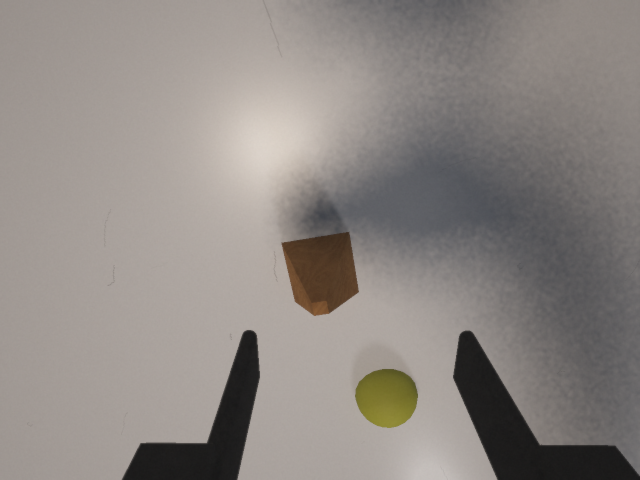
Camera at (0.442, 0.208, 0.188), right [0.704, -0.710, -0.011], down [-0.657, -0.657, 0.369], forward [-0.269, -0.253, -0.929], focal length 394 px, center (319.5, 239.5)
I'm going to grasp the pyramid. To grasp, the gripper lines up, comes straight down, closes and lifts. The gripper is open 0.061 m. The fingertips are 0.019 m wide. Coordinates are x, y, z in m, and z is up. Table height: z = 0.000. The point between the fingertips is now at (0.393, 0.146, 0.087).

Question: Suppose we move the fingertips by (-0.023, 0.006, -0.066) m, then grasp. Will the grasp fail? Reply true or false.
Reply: false

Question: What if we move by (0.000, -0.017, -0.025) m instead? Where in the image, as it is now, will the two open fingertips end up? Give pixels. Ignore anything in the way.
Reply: (302, 339) and (463, 340)

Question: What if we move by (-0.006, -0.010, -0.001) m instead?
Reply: (270, 383) and (459, 383)
